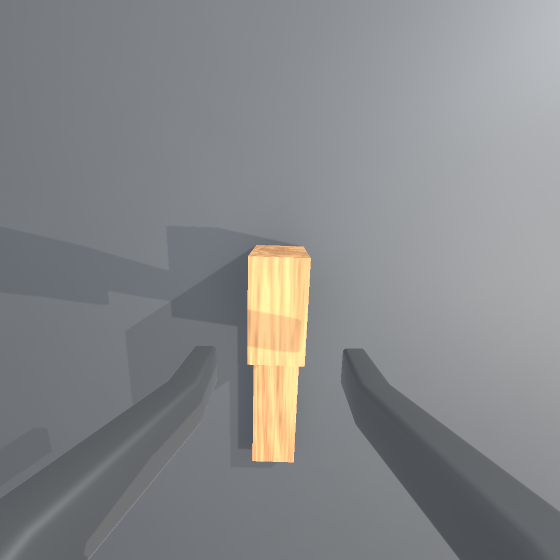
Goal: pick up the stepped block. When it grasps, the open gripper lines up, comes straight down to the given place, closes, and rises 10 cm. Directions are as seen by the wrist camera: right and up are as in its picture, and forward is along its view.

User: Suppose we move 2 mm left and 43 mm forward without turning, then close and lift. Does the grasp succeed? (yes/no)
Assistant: yes

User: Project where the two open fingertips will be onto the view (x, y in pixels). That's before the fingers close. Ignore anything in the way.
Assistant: (229, 341) and (320, 342)

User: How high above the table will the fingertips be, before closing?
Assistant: 22 mm
